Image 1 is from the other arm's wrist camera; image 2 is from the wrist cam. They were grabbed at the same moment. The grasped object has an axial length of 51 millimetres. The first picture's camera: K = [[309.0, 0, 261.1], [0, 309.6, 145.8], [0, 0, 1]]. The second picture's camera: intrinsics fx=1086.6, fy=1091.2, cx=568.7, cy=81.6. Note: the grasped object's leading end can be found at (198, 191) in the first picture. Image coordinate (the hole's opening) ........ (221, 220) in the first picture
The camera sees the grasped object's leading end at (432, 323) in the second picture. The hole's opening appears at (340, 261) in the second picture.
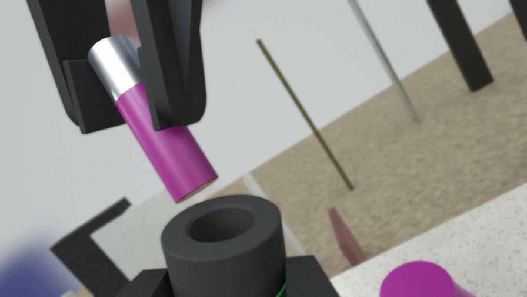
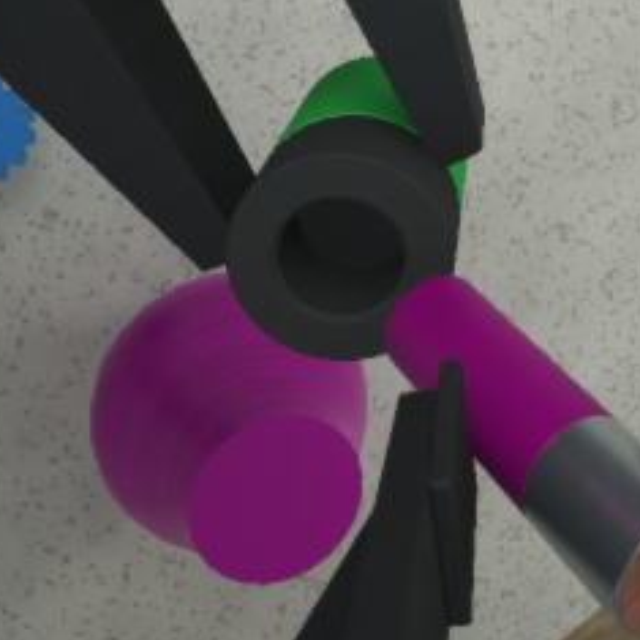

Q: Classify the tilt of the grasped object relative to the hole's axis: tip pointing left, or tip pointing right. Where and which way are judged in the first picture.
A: Right

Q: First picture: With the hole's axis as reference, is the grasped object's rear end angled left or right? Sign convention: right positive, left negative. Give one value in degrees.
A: -20

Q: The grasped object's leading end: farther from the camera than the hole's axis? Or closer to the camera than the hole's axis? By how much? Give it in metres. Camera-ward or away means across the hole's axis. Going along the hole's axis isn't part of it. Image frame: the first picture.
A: 0.0136 m farther

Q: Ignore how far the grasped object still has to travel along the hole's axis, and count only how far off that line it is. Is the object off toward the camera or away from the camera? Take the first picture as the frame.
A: away from the camera

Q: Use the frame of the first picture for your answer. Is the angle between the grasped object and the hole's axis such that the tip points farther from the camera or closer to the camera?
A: Closer

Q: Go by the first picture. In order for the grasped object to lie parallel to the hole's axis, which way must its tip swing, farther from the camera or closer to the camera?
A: Farther
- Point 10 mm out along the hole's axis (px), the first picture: (214, 184)
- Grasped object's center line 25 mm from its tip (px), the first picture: (153, 119)
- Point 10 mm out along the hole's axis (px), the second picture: (327, 296)
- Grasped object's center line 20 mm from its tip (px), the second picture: (512, 405)
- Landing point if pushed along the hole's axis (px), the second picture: (434, 309)
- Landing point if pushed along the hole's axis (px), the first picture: (200, 202)
